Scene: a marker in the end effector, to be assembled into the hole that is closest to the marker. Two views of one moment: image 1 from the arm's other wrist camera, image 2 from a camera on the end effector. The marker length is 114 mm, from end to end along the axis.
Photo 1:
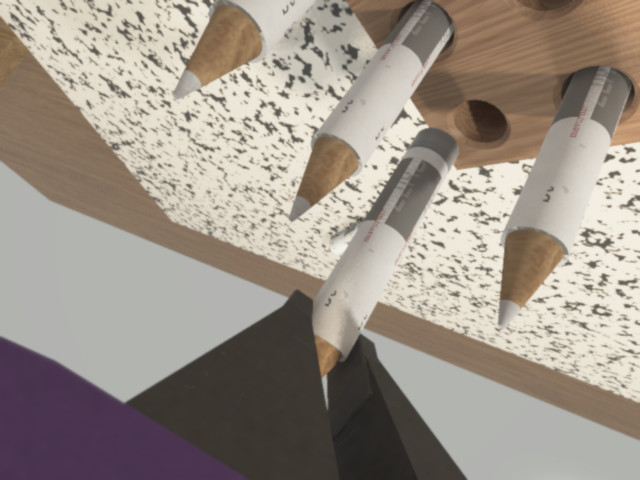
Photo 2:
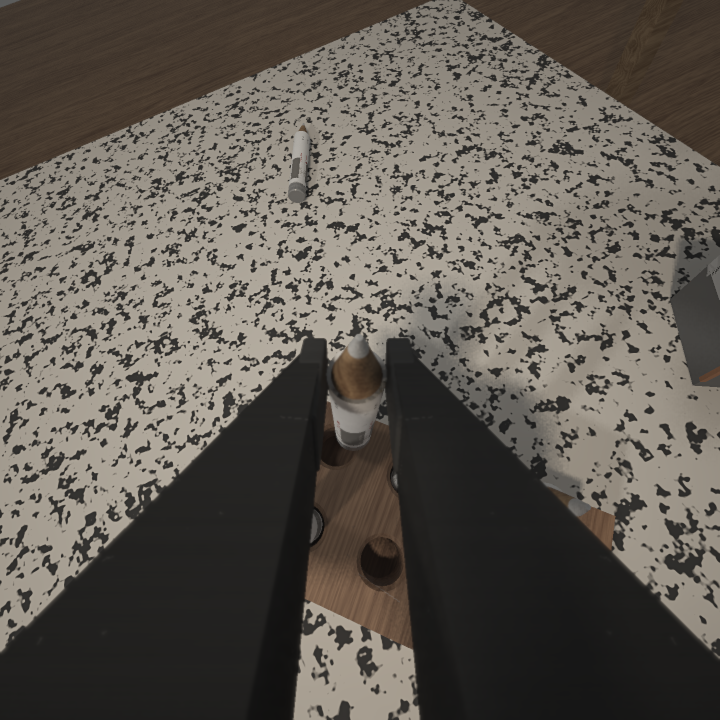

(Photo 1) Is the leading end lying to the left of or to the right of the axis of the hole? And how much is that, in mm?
Left, 9.7 mm
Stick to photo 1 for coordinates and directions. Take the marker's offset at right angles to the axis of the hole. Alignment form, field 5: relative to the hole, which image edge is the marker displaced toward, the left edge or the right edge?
Left edge
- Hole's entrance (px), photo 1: [477, 125]
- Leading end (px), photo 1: [437, 143]
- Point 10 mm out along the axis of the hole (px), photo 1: [468, 142]
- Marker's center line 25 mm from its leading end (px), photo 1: [409, 191]
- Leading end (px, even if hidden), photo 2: [353, 433]
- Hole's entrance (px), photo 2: [336, 445]
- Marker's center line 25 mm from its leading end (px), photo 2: [354, 422]
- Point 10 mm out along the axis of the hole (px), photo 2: [335, 442]
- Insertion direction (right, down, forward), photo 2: [-0.02, 0.39, 0.92]
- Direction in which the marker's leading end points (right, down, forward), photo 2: [-0.02, 0.39, 0.92]
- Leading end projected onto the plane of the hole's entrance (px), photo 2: [353, 439]
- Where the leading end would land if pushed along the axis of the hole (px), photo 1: [454, 114]
